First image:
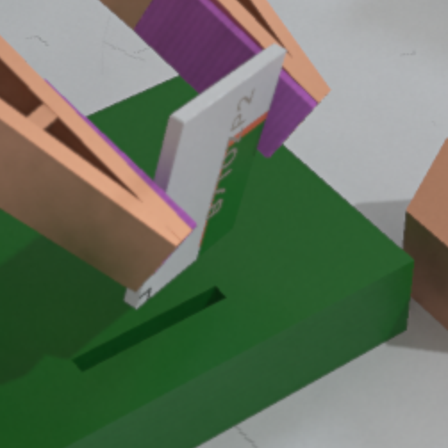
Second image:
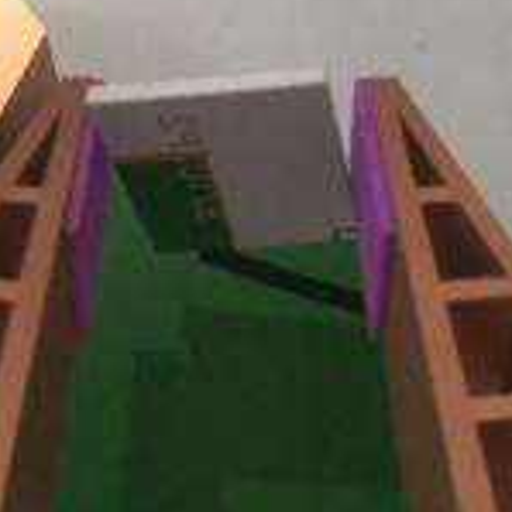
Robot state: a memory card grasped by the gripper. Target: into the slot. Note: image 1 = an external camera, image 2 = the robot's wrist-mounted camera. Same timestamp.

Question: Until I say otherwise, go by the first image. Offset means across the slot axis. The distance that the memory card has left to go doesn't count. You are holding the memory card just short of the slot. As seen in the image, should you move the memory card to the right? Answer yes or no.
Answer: No
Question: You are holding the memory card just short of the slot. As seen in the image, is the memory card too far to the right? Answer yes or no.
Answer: Yes
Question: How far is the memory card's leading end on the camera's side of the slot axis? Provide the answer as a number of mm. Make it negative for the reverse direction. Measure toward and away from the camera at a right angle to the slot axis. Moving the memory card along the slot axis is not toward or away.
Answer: -2.4
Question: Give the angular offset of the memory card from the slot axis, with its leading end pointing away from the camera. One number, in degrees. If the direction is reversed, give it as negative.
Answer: -2
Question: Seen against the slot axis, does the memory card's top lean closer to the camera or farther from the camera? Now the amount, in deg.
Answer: Farther, 2°
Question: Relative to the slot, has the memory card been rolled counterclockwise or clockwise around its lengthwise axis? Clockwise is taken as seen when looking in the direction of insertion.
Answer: Counterclockwise
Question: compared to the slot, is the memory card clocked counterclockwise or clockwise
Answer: counterclockwise
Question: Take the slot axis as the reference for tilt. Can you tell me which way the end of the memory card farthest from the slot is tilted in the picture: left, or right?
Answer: Right
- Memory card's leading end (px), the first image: (180, 264)
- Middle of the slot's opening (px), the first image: (150, 328)
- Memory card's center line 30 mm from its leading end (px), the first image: (227, 93)
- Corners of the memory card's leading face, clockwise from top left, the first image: (123, 301), (220, 222), (232, 229), (136, 309)
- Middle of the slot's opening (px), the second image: (294, 282)
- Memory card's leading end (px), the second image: (256, 240)
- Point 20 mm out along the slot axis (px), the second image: (303, 229)
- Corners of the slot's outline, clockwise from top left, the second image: (205, 241), (392, 302), (385, 322), (196, 260)
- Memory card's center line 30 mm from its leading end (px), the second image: (208, 97)
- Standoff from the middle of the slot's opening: 10.2 mm
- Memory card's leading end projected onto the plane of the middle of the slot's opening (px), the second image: (254, 266)
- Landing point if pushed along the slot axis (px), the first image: (182, 313)
